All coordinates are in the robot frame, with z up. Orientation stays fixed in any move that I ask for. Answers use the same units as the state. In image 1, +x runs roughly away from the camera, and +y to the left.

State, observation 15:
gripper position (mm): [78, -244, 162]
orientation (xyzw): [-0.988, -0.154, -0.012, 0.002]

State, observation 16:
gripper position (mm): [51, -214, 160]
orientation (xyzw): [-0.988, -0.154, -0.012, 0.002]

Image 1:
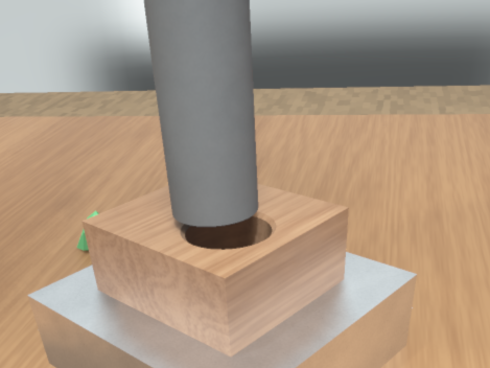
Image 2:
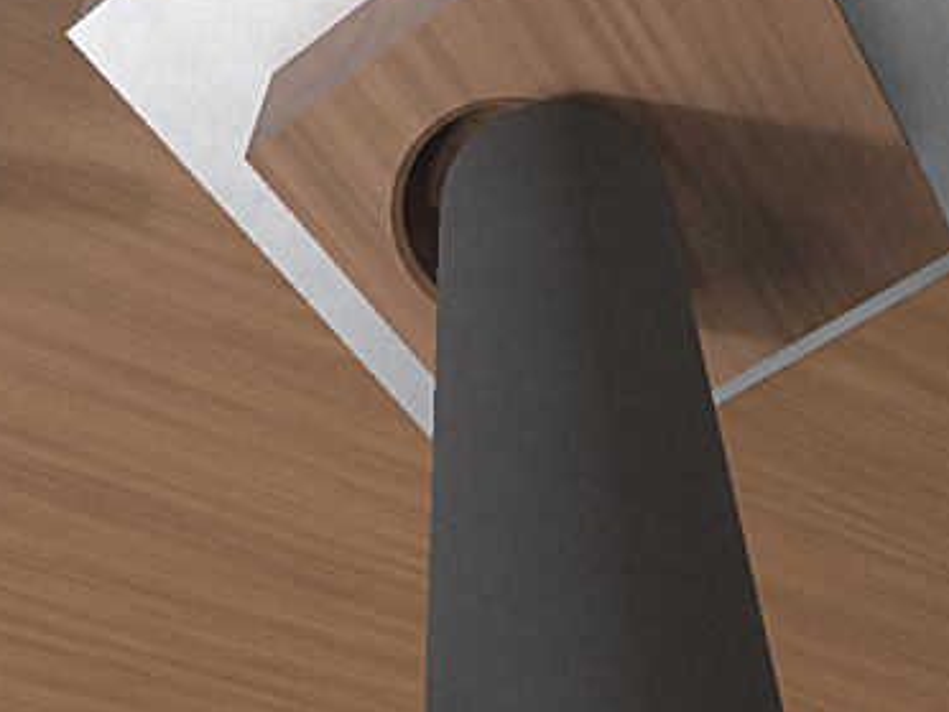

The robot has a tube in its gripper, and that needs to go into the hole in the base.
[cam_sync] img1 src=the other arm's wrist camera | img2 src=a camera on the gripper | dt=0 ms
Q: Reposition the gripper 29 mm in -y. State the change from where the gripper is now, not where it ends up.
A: [0, -29, 0]
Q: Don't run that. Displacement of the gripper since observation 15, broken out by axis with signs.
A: [-27, 30, -2]
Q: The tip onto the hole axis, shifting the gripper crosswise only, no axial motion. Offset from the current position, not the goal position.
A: [-4, -4, 0]
